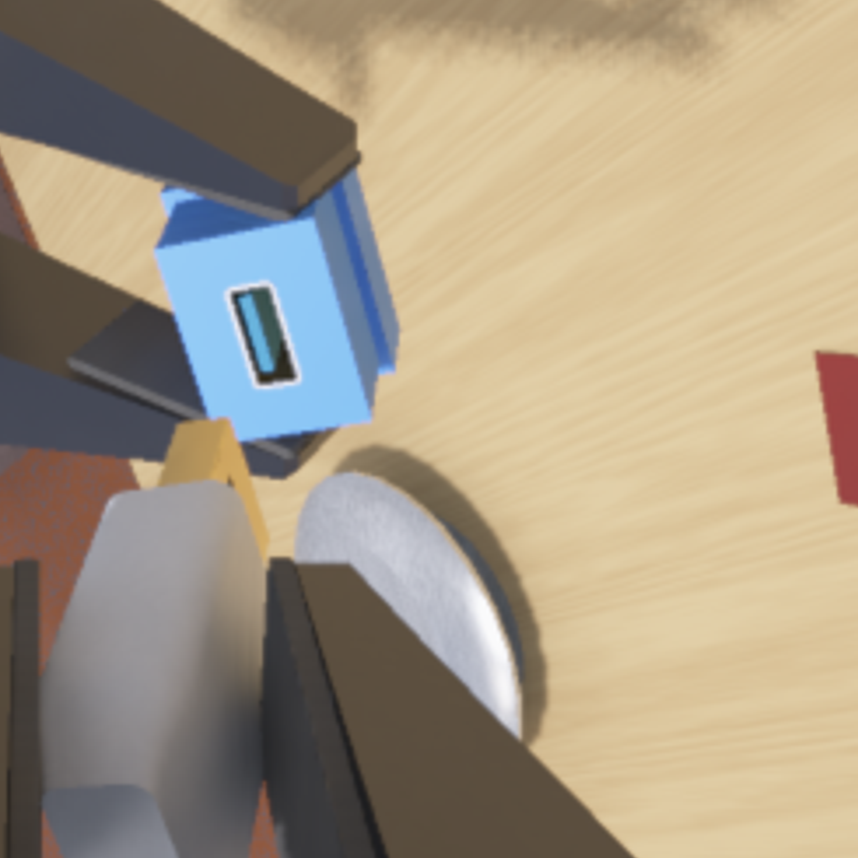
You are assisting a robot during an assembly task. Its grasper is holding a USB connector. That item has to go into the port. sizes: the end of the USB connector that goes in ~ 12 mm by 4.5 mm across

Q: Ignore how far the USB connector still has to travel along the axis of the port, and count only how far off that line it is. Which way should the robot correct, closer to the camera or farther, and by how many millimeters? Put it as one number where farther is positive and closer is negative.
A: +14 mm
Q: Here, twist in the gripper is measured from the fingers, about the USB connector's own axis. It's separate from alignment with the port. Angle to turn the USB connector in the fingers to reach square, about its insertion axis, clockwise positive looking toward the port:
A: +19°
